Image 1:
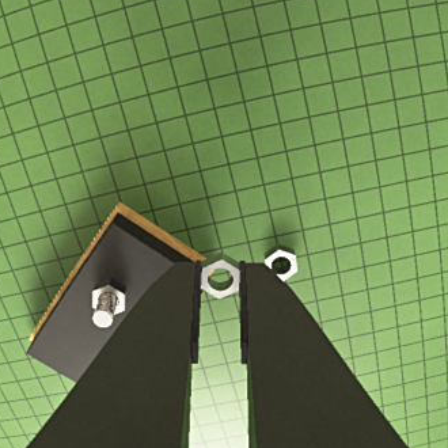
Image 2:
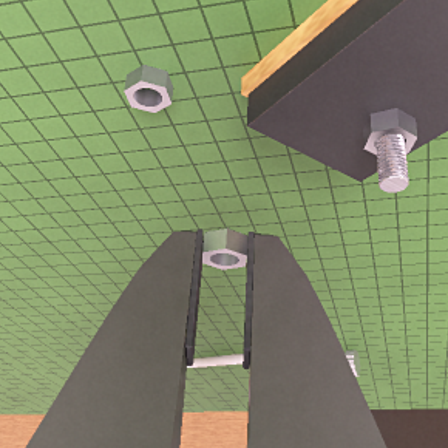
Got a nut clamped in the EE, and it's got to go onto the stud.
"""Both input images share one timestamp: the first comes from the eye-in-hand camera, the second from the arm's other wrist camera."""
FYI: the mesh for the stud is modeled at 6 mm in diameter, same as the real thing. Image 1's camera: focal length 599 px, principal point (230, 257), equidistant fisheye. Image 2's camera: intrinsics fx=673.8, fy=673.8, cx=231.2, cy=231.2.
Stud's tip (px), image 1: (102, 319)
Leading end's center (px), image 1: (220, 270)
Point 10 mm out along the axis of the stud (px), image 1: (96, 338)
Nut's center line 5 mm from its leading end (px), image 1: (220, 279)
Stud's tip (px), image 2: (393, 185)
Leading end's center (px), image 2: (225, 238)
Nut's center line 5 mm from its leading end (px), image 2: (224, 259)
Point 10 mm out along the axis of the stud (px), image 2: (397, 228)
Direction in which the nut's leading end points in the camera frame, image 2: [0.06, -0.89, 0.46]
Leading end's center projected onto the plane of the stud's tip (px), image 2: (226, 222)
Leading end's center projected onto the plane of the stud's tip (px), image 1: (220, 263)
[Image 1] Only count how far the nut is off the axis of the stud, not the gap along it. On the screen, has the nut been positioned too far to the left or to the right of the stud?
It has been positioned too far to the right.
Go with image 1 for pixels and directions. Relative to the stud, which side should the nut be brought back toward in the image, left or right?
Left
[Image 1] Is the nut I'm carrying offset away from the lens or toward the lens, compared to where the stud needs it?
It's offset toward the lens.
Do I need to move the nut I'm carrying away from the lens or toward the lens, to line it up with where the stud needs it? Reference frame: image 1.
I need to move it away from the lens.
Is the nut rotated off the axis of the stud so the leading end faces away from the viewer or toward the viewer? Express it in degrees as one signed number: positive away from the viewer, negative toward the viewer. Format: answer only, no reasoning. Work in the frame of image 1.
+1.9
